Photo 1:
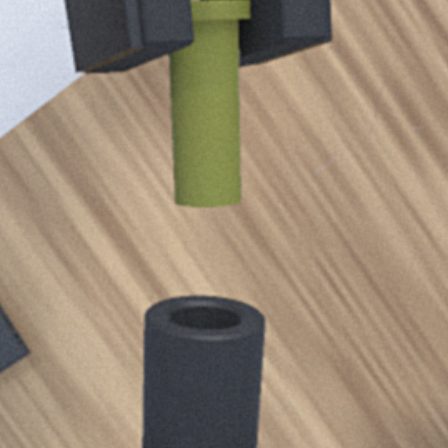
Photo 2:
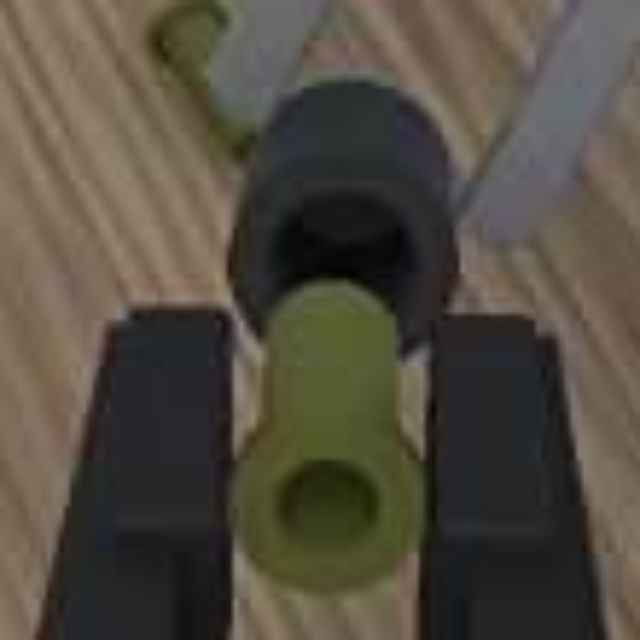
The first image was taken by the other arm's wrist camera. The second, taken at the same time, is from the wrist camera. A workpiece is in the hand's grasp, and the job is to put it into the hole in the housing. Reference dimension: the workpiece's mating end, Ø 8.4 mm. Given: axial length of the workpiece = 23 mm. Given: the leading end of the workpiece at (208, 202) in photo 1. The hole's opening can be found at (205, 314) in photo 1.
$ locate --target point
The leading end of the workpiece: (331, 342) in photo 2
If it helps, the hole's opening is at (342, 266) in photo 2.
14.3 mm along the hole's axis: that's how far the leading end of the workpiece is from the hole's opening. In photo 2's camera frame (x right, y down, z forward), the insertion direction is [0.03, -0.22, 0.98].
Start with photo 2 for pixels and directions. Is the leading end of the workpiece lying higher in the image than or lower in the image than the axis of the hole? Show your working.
Tip at (331, 342), hole at (342, 266)
Gap along the axis ≈ 14.3 mm
Pushed straight in, it lands at (336, 285)
Its miss has a component of 18.7 px down in the image
Scale that way ≈ 14.26 px/mm
Offset = 18.7 / 14.26 = 1.3 mm
=> Lower
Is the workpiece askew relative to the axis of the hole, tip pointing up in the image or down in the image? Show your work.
Tip at (331, 342)
20 mm back along its center line: (327, 481)
If it were straight, that would be at (323, 438)
The difference has a component of 44.7 px down in the image
At about 16.81 px/mm, that's 44.7 / 16.81 = 2.7 mm
Its rear end leans asin(2.7 / 20) = 8° that way, so its tip points up in the image
=> Up
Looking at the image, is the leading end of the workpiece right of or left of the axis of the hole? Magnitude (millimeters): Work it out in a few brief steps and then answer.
Tip at (331, 342), hole at (342, 266)
Gap along the axis ≈ 14.3 mm
Pushed straight in, it lands at (336, 285)
Its miss has a component of 6.2 px left
Scale that way ≈ 14.71 px/mm
Offset = 6.2 / 14.71 = 0.4 mm
=> 0.4 mm left
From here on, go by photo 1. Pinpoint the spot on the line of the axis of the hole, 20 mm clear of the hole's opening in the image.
(211, 157)
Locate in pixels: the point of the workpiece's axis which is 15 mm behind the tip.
(204, 74)
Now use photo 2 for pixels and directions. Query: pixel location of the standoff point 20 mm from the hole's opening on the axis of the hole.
(336, 347)
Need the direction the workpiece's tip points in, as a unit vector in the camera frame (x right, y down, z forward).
[0.01, -0.35, 0.94]
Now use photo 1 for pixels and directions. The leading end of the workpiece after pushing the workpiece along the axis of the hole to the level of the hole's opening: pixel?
(203, 310)
